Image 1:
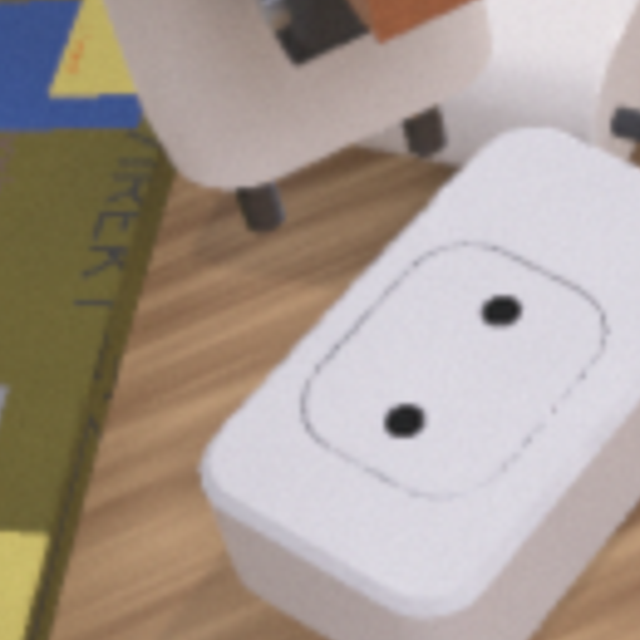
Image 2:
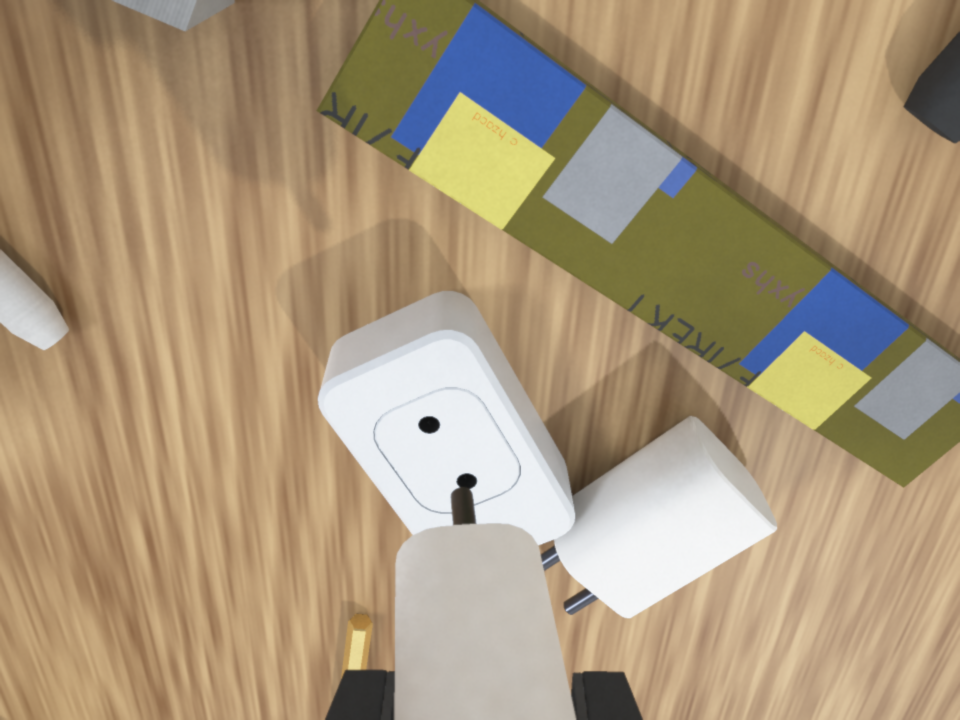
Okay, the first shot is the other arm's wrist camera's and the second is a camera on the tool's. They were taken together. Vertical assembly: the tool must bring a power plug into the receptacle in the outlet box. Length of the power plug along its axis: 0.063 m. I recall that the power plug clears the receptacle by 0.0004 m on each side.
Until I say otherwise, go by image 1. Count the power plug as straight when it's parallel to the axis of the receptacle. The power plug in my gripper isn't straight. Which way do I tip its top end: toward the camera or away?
Toward the camera.

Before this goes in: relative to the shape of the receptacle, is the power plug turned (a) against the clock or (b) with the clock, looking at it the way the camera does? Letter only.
b

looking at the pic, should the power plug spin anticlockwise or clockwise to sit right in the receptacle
anticlockwise

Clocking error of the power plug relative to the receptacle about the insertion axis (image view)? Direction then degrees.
CW 27 deg

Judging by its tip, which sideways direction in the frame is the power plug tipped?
Right

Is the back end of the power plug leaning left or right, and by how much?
Left, 3°

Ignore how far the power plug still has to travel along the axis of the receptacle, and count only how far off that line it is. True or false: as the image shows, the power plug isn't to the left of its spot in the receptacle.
False

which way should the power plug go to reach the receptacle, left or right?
right
